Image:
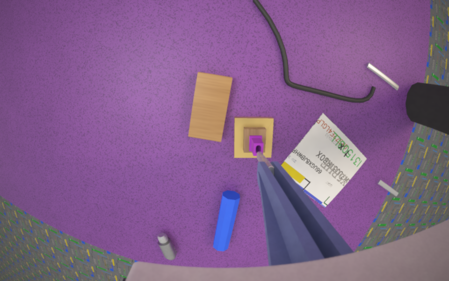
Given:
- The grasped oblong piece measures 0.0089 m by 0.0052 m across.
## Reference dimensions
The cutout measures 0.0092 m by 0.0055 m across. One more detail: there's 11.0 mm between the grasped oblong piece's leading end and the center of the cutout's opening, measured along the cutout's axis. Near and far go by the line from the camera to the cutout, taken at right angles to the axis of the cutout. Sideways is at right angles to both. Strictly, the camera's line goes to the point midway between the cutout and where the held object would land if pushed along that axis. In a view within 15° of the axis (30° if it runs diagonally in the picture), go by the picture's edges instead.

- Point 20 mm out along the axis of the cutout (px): (261, 156)
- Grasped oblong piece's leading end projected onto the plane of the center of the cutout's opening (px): (257, 152)
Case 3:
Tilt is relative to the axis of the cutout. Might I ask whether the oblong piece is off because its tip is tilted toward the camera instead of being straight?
No
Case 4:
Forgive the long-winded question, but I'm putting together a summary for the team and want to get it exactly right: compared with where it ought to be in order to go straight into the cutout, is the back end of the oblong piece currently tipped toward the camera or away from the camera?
Toward
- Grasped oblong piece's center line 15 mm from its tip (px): (261, 158)
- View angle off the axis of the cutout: 21°
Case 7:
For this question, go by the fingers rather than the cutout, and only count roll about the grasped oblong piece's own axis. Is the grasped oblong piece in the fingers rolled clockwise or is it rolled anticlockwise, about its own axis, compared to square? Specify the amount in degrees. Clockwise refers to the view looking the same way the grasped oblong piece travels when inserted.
Can't tell exactly from this view: probably between 10° clockwise and 20° anticlockwise. I'd look again from closer, or from another side.
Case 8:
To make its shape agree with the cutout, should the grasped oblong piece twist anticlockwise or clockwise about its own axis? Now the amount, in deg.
Can't tell exactly from this view: somewhere between 20° clockwise and 10° anticlockwise. I'd look again from closer, or from another side.
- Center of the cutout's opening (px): (258, 149)
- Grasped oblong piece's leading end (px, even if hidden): (259, 155)
